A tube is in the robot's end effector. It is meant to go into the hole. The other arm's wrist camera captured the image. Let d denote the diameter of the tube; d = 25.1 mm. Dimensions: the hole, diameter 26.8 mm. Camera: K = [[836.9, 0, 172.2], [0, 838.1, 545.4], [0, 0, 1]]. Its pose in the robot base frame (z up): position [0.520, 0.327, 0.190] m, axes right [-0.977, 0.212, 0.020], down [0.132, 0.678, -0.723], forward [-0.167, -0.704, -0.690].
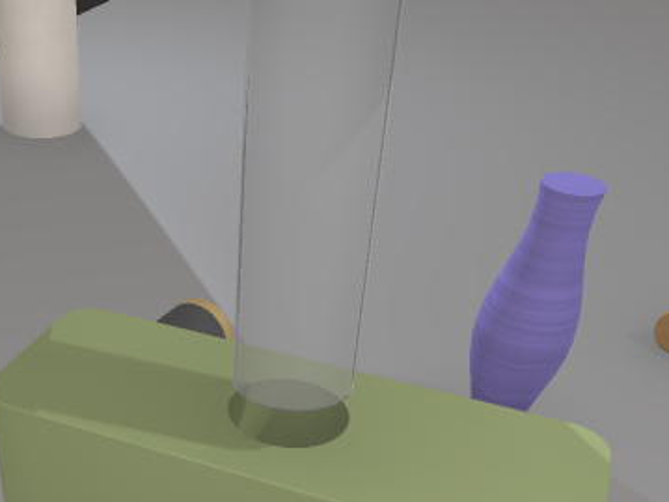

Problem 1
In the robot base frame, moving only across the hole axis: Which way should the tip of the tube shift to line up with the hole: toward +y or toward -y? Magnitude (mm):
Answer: -y, 3.7 mm
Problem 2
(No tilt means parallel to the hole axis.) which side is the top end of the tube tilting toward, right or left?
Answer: left
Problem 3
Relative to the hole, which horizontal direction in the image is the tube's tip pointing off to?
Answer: Right
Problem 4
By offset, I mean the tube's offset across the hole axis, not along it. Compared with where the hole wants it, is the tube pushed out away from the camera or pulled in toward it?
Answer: Pulled in
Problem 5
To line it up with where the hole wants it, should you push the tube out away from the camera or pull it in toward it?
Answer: Push out
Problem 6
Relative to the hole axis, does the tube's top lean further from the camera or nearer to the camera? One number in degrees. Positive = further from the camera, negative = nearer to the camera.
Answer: 8
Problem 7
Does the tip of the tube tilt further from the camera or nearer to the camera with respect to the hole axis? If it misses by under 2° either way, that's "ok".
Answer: nearer
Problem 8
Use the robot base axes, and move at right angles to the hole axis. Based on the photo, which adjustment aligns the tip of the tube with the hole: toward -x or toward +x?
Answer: -x
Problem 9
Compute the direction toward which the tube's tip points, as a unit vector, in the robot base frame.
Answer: [0.01, 0.15, -0.99]
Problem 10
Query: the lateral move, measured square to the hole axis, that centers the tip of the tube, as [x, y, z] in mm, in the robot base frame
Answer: [-1.3, -3.7, 0.0]
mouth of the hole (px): [288, 411]
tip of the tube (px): [292, 387]
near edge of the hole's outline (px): [283, 447]
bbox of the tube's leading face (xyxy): [238, 365, 346, 411]
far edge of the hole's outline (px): [292, 379]
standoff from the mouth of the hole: 8.7 mm
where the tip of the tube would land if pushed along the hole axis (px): [287, 421]
